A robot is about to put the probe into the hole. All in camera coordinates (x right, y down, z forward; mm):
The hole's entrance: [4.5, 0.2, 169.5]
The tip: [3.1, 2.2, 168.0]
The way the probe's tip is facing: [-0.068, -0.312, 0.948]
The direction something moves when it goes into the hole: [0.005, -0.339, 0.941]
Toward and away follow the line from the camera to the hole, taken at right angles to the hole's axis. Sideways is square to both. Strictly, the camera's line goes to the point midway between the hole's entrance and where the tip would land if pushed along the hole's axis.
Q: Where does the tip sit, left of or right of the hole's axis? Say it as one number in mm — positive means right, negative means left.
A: -2
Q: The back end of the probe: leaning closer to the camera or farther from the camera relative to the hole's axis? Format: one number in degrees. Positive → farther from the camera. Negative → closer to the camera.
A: -1.4
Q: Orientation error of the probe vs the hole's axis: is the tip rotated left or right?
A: Left
